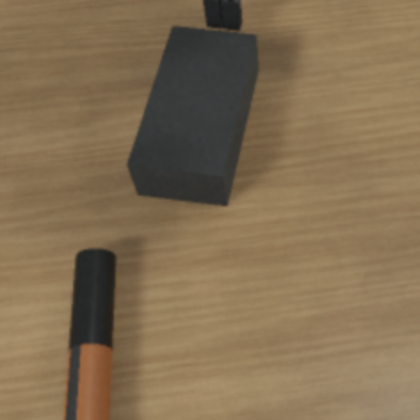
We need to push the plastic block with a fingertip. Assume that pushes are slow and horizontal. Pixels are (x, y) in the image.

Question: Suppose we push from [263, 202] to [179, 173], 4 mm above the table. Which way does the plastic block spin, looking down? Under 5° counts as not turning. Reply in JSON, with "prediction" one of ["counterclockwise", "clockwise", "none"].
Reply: {"prediction": "clockwise"}
